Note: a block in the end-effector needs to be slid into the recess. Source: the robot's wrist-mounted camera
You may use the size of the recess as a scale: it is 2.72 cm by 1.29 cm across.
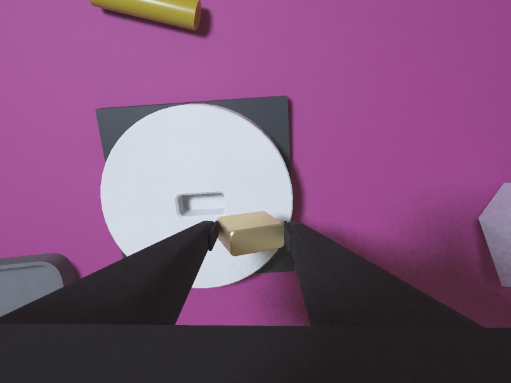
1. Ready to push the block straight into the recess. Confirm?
No. Tilt the block's tail end 22° left and 8° away from the camera, pivoting on its leading end. Roll it 4° counterclockwise, as seen from its tail end. Move the block 23.6 mm left and 7.4 mm away from the camera. Then slide it straight in.

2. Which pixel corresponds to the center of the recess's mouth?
(201, 205)

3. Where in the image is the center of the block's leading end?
(242, 224)

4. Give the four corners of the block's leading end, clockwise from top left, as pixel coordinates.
(217, 217), (265, 211), (265, 231), (218, 238)

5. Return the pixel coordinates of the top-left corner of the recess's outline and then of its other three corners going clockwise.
(176, 196), (224, 193), (226, 214), (179, 217)

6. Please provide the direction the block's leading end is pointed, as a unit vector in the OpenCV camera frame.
[-0.39, -0.24, 0.89]

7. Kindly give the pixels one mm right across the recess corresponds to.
1.7

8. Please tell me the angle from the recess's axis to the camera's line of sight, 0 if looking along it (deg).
20

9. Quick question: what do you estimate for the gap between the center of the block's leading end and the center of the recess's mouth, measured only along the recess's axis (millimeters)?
30.6

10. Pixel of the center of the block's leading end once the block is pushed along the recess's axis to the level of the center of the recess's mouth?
(244, 205)

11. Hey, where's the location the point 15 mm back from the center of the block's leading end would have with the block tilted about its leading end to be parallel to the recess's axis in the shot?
(240, 236)

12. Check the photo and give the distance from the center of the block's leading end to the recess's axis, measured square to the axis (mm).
24.7

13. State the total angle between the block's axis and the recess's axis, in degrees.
23
